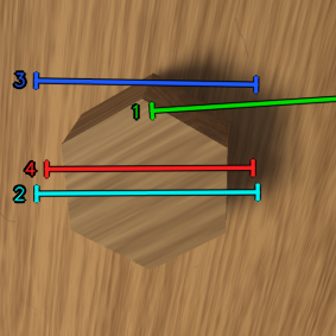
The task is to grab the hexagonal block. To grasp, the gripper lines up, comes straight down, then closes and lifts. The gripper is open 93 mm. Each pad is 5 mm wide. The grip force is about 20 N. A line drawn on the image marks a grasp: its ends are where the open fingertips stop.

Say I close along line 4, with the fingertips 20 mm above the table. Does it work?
Yes
